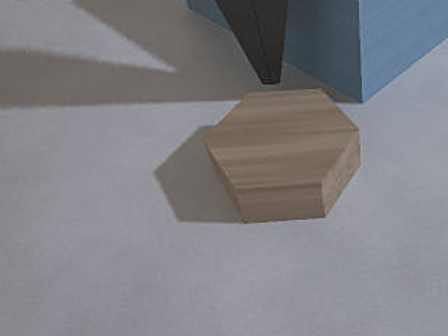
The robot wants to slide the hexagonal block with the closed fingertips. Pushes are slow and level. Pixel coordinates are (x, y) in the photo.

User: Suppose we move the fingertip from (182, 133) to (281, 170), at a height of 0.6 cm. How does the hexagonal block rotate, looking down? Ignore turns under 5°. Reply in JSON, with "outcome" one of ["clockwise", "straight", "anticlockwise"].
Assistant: {"outcome": "anticlockwise"}
